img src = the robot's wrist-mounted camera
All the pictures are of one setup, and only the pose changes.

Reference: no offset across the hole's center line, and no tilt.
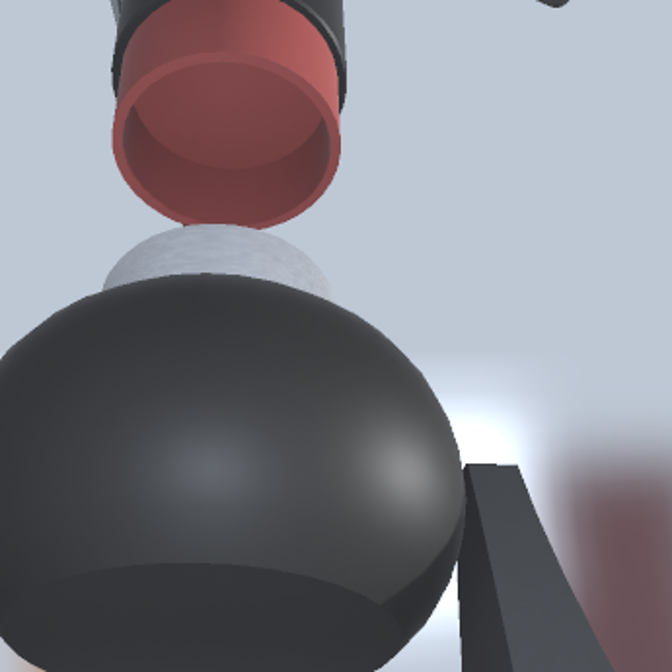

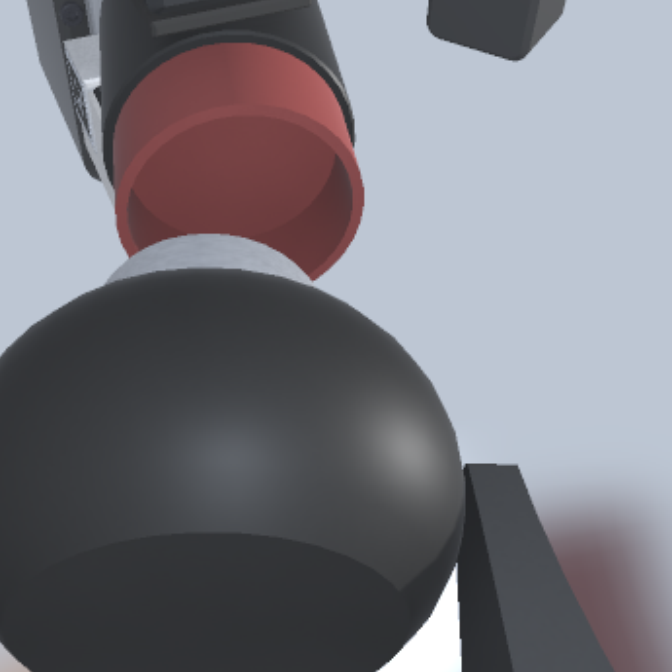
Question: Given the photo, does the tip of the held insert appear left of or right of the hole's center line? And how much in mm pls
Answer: Left, 6.1 mm
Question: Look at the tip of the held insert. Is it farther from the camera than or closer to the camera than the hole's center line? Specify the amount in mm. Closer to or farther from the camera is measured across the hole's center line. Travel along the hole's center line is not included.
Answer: Farther, 7.0 mm
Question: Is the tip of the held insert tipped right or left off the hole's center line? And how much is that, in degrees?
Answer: Right, 5 degrees
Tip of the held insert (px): (210, 318)
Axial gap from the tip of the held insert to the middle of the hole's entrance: 11.9 mm
